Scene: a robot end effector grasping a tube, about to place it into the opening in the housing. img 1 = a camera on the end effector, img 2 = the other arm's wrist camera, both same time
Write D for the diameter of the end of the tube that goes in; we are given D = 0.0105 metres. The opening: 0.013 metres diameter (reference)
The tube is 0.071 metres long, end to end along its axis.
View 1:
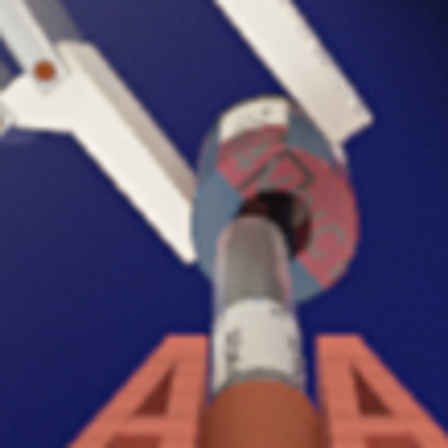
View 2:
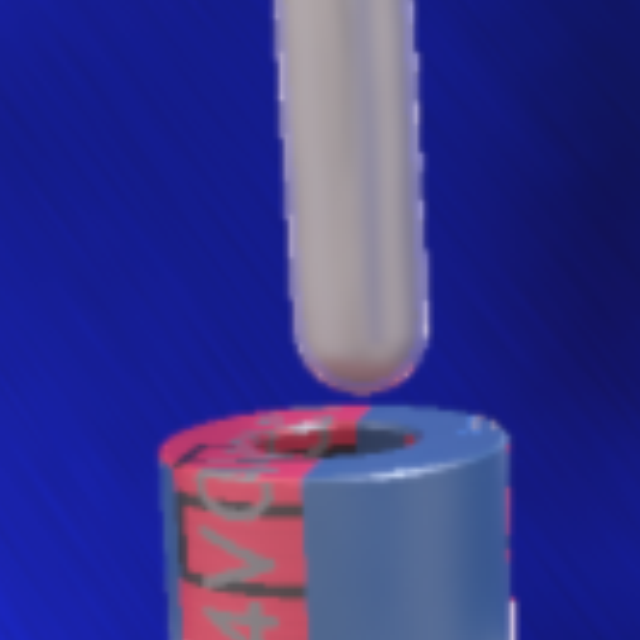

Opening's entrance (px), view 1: [273, 228]
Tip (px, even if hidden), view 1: [250, 238]
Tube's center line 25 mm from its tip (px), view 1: [253, 305]
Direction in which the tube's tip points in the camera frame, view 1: [-0.03, -0.30, 0.95]
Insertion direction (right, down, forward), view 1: [0.00, -0.30, 0.95]
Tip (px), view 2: [365, 391]
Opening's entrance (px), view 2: [336, 438]
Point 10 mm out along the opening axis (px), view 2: [332, 318]
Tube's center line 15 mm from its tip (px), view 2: [355, 205]
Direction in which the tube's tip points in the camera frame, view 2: [0.02, 0.99, 0.16]
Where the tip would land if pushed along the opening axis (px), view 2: [367, 444]
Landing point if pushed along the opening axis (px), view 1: [250, 229]
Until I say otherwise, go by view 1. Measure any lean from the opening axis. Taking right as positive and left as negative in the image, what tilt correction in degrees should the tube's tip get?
2°
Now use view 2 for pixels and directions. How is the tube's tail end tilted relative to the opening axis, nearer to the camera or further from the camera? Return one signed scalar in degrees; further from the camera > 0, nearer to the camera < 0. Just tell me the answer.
2
